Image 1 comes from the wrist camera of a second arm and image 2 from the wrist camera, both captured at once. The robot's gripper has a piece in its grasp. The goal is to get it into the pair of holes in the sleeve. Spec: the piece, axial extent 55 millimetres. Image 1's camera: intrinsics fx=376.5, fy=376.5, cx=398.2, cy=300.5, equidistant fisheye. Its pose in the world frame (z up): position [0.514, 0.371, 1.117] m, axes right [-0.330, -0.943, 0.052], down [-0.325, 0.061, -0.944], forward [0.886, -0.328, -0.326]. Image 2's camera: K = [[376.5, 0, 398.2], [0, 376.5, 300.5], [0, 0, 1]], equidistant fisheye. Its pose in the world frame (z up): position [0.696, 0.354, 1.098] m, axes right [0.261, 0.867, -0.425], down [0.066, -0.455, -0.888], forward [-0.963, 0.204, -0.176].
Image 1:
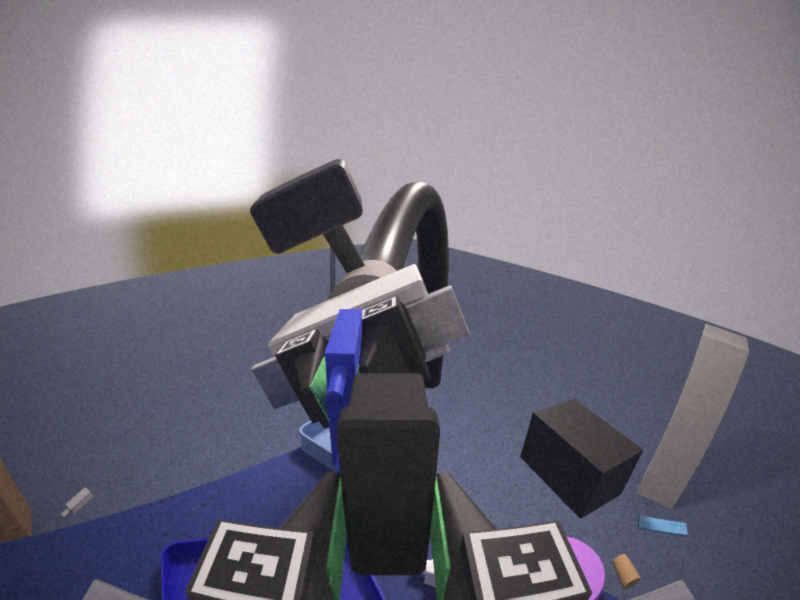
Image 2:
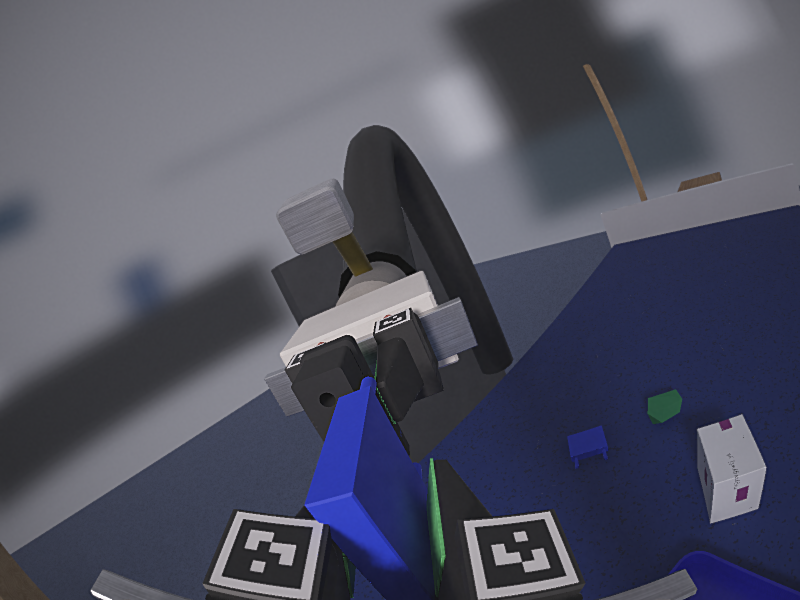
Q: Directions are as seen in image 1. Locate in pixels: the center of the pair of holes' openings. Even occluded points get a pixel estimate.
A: (388, 453)
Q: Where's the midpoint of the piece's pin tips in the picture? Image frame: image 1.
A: (336, 448)
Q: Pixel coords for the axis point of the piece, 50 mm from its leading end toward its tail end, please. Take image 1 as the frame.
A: (350, 365)
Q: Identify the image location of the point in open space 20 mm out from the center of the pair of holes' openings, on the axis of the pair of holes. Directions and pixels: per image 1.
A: (388, 415)
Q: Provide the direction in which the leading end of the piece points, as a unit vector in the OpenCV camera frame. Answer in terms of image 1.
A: [0.03, 0.31, -0.95]
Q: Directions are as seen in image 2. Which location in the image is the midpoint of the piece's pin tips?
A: (393, 427)
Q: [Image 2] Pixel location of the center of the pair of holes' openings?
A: (352, 441)
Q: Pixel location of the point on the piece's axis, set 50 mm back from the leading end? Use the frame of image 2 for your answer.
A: (389, 558)
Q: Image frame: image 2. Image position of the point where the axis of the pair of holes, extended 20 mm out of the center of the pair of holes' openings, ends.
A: (344, 484)
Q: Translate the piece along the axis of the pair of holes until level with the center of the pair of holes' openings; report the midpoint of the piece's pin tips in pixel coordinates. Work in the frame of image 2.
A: (393, 425)
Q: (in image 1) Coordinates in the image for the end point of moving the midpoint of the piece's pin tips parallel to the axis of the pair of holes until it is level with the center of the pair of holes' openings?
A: (336, 450)
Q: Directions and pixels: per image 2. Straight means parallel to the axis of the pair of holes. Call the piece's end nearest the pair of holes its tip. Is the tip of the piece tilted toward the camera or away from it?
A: away
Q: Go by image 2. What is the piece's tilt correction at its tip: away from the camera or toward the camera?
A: The tip needs 3° toward the camera.
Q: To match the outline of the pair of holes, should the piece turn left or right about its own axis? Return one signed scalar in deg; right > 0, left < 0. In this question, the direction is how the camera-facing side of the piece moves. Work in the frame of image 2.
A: 1
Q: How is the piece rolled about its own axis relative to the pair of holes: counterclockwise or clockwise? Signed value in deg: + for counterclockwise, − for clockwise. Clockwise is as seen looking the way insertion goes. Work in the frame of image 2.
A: 1
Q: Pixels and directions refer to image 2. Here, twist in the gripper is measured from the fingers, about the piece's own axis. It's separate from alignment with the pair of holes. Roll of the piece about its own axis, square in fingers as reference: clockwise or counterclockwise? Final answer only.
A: Counterclockwise
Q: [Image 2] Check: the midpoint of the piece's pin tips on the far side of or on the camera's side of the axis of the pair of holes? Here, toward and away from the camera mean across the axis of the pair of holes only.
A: Camera's side
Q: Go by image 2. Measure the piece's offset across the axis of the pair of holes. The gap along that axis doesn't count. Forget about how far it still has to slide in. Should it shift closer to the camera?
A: No
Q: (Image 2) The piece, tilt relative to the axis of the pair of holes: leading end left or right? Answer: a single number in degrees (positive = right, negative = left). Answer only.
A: 1
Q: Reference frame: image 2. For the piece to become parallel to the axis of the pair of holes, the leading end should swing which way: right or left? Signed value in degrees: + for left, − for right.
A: 1
